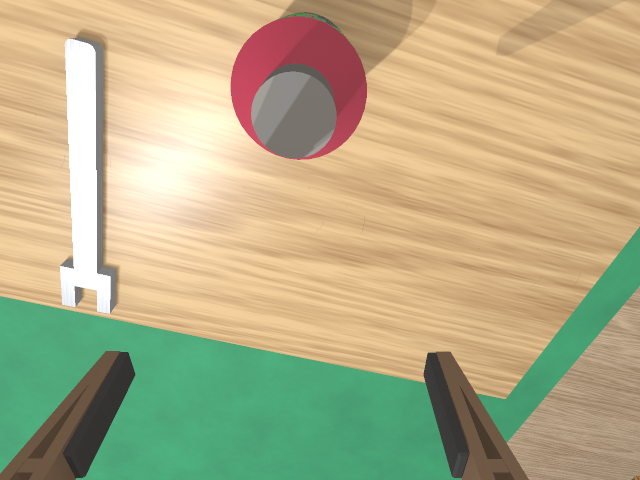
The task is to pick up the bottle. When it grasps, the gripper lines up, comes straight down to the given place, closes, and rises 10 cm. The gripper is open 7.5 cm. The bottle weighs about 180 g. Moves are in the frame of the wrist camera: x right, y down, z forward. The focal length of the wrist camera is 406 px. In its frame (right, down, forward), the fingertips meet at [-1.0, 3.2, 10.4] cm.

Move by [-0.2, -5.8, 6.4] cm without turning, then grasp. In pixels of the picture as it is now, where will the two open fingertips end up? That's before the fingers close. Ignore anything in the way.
[199, 175] and [380, 176]

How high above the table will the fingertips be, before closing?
10.7 cm

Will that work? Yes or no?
No
